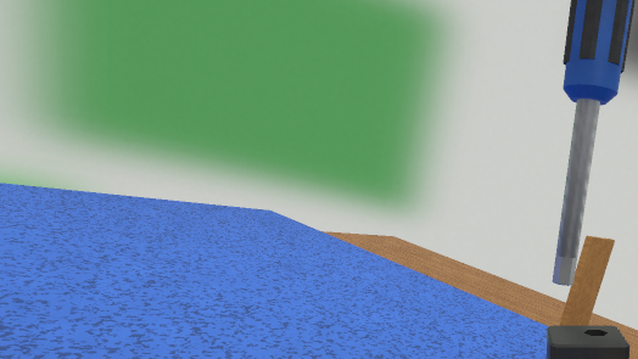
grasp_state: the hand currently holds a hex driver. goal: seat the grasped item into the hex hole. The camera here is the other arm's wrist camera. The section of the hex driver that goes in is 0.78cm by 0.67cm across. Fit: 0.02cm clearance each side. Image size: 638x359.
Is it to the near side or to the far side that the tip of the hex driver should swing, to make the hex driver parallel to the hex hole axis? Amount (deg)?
far side, 1 deg

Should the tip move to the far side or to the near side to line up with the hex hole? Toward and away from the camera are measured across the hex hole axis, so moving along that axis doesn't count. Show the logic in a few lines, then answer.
Tip at (562, 283), hex hole at (595, 332)
Gap along the axis ≈ 12.6 mm
Pushed straight in, it lands at (561, 317)
Its miss has a component of 14.4 px to the far side
Scale that way ≈ 0.76 px/mm
Offset = 14.4 / 0.76 = 18.9 mm
=> near side

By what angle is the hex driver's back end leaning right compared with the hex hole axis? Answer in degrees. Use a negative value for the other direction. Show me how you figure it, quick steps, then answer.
Tip at (562, 283)
50 mm back along its center line: (583, 136)
If it were straight, that would be at (566, 135)
The difference has a component of 17.0 px right
At about 3.01 px/mm, that's 17.0 / 3.01 = 5.6 mm
Its back end leans asin(5.6 / 50) = 6° that way, so its tip points left
=> 6

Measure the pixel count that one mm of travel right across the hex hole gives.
3.1

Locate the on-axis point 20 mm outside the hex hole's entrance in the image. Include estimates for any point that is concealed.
(598, 272)

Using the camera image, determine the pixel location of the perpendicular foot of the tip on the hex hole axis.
(597, 295)
